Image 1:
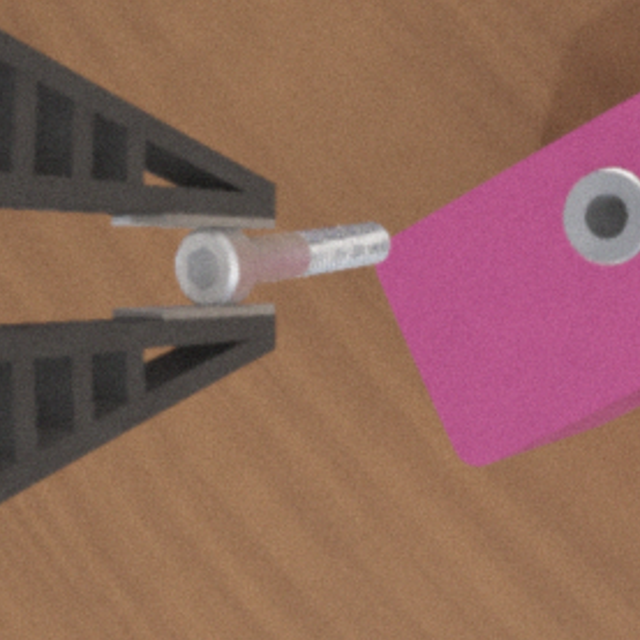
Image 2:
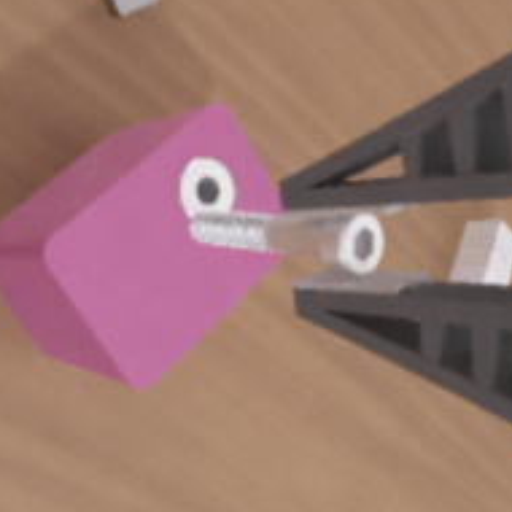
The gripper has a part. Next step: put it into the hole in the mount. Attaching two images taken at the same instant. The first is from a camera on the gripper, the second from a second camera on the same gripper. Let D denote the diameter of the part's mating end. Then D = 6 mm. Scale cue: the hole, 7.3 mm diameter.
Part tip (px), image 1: (373, 242)
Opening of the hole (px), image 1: (606, 216)
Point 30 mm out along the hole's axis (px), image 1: (528, 207)
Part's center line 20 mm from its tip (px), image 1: (295, 254)
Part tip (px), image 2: (202, 225)
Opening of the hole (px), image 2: (208, 191)
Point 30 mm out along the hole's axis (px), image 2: (292, 181)
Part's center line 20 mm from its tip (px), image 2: (274, 233)
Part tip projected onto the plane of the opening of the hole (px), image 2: (122, 228)
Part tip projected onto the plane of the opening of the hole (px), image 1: (469, 246)
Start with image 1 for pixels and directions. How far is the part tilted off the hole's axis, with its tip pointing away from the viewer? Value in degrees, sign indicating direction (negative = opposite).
1
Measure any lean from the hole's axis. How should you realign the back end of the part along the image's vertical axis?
Tilt it up
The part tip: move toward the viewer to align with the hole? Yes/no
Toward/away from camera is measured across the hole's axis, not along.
Yes
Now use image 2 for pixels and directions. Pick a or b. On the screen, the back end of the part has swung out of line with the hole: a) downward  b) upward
a
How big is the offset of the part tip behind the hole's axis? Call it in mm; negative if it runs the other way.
-23
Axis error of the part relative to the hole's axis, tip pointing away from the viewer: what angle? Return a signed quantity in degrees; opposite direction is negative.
-1
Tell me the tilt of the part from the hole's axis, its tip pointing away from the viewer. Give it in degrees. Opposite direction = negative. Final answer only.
-1
